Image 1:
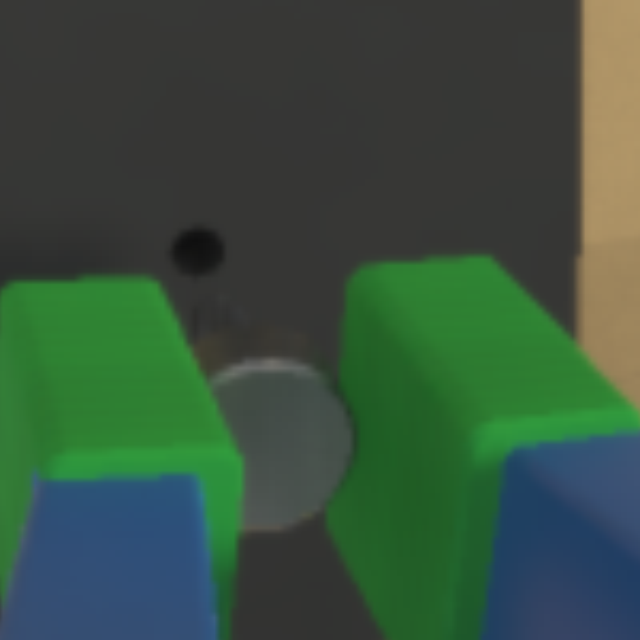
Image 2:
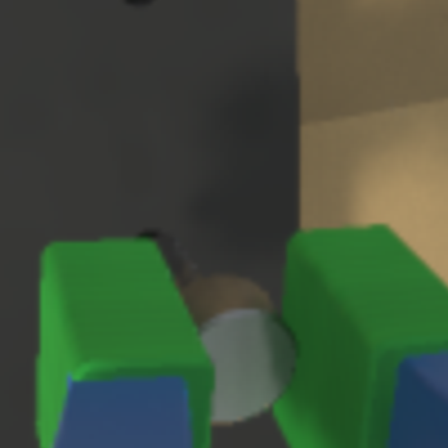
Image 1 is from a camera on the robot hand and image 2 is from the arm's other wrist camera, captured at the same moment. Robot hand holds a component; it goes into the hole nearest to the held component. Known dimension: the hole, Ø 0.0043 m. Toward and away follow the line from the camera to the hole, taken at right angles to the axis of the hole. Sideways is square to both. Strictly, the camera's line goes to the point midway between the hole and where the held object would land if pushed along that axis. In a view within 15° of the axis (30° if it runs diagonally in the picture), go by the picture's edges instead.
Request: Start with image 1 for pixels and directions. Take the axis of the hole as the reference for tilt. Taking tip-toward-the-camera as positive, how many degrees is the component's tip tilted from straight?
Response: -5 degrees
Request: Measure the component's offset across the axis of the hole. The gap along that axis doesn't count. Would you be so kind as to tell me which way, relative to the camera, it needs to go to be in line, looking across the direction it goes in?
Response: Toward the camera
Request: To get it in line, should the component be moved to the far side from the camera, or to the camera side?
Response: To the camera side, 2 mm.
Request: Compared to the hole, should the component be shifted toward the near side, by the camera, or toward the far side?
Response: Toward the near side, 2 mm.
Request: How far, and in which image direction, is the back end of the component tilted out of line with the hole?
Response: 3° to the left
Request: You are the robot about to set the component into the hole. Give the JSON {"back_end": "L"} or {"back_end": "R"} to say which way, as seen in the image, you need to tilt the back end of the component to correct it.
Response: {"back_end": "R"}
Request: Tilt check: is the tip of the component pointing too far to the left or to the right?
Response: right
